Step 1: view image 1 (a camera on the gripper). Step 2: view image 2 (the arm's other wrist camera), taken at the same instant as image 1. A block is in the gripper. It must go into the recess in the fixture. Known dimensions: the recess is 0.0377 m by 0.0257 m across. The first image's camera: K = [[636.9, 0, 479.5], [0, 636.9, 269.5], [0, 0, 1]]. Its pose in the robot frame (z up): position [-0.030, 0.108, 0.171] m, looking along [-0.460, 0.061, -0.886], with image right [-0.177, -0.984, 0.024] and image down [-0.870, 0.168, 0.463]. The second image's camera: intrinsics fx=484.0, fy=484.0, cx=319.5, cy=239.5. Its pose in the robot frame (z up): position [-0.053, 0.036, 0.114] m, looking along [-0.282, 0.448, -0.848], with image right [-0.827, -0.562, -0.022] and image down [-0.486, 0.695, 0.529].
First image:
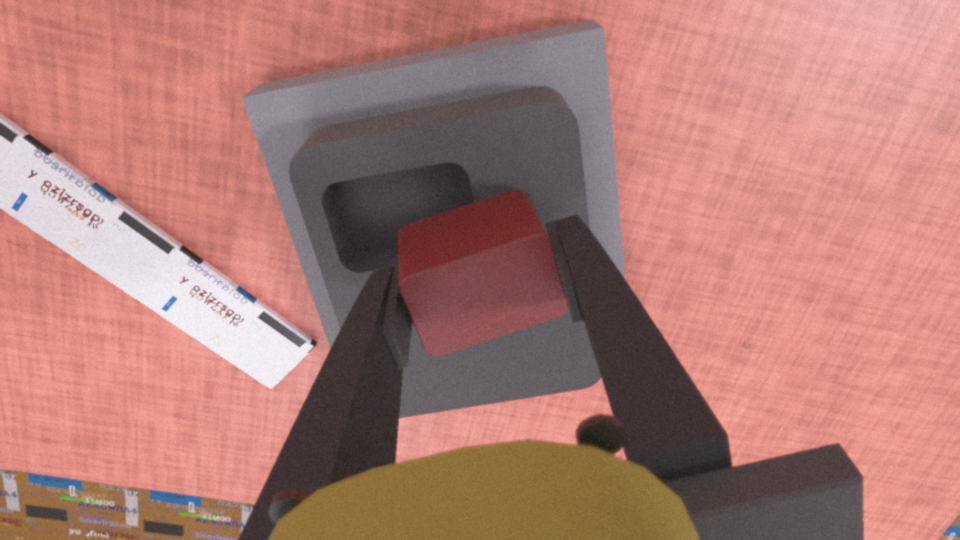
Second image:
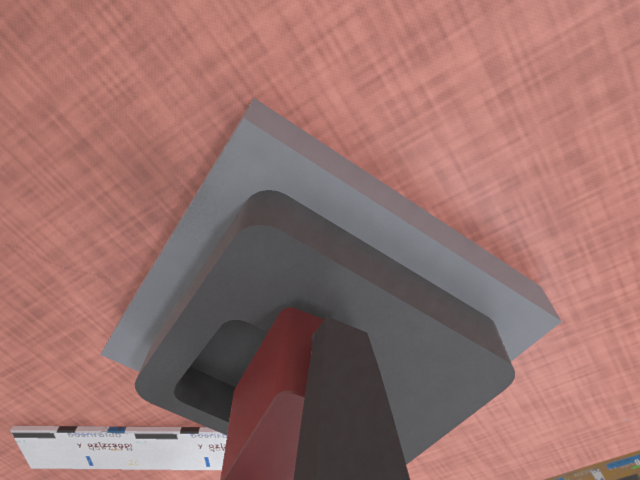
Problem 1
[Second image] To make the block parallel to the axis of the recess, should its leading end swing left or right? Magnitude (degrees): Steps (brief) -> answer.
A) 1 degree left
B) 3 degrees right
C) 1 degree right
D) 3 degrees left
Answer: Leading end at [294, 365]
20 mm back along its center line: [293, 428]
If it were straight, that would be at [288, 432]
The difference has a component of 4.4 px right
At about 4.46 px/mm, that's 4.4 / 4.46 = 1.0 mm
Its rear end leans asin(1.0 / 20) = 3° that way, so its leading end points left
Final answer: B
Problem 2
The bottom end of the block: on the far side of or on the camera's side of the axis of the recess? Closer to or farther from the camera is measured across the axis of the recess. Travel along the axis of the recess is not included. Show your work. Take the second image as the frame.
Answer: The second image: leading end at [294, 365], recess at [238, 376]
The first image: leading end at [471, 244], recess at [402, 219]
Let g be the gap along the axis, d the offset away from the second image's camera, and s the offset to the right in the second image
s ≈ 14.3 mm
In the second image it looks -5.1 mm out along the axis: 0.75 g + 0.66 d - 0.04 s = -5.1
In the first image it looks 18.2 mm across the axis (right is positive): -0.66 d + 0.75 s = 18.2
Solving: g = 3.9 mm, d = -11.3 mm
Final answer: Camera's side
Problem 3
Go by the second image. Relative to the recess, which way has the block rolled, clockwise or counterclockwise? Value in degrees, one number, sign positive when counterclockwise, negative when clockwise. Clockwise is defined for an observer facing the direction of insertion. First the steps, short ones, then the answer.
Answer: Across its leading end, its midline runs from [256, 351] to [330, 379]
Matched to the recess, that would run from [258, 348] to [328, 382]
So it's rolled about 6° counterclockwise
Final answer: +6
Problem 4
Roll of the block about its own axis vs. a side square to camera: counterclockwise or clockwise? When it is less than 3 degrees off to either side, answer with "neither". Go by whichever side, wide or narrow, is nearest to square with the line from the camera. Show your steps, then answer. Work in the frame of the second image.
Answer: Across its leading end, its midline runs from [256, 351] to [330, 379]
Square to the camera, that would run from [252, 366] to [335, 365]
So it's rolled about 26° clockwise
Final answer: Clockwise
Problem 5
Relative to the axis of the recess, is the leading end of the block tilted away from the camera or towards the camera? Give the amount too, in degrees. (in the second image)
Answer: Away, 5 degrees
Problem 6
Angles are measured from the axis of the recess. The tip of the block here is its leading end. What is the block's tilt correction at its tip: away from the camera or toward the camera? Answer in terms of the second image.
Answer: The tip needs 5° toward the camera.
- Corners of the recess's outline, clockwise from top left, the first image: [316, 185], [465, 158], [484, 251], [344, 275]
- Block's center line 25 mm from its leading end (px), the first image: [484, 291]
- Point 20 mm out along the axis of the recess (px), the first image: [395, 254]
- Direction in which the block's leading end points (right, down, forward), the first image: [-0.12, -0.45, 0.88]
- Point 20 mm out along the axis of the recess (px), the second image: [224, 440]
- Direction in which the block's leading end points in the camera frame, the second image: [-0.04, -0.46, 0.89]
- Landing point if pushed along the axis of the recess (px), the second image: [295, 354]
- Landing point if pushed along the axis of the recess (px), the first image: [471, 237]
